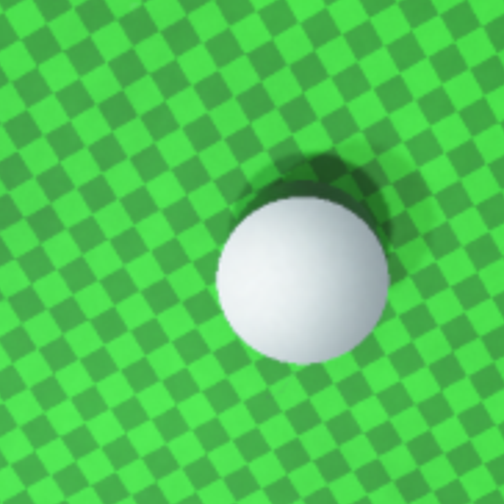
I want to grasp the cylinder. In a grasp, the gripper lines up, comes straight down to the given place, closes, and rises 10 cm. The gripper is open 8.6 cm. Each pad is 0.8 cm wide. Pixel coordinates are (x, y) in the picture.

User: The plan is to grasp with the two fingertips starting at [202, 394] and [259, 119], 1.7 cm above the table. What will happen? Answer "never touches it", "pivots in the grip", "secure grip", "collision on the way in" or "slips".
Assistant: slips
